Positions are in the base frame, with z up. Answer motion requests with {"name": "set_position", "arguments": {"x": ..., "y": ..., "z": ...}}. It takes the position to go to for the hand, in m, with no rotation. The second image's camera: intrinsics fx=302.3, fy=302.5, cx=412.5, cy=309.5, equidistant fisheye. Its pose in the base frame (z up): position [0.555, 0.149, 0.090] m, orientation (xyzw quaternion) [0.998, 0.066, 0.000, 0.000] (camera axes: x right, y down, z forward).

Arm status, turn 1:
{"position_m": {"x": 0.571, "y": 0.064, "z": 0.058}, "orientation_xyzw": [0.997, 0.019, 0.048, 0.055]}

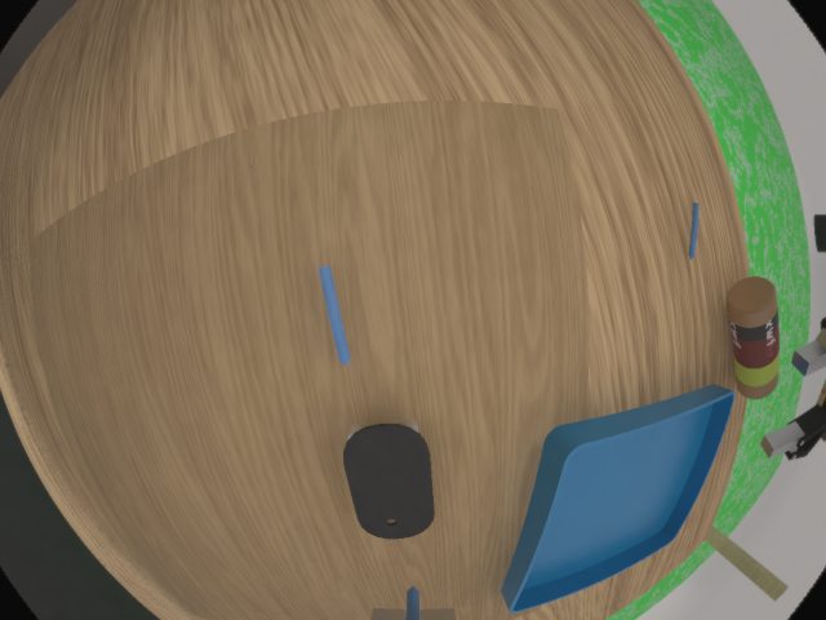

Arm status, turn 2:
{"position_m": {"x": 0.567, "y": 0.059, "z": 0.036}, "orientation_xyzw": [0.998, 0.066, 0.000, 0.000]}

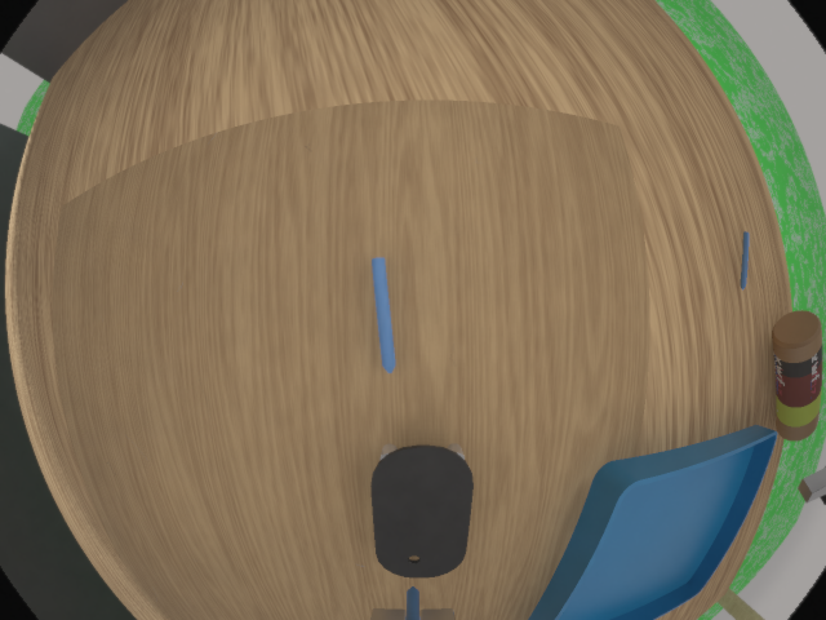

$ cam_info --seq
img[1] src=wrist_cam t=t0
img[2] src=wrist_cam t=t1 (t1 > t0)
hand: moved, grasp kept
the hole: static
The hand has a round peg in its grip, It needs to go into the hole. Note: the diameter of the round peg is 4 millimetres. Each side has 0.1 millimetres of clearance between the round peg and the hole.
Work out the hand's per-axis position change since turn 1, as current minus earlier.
{"x": -0.004, "y": -0.005, "z": -0.022}
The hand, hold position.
{"name": "set_position", "arguments": {"x": 0.567, "y": 0.059, "z": 0.036}}
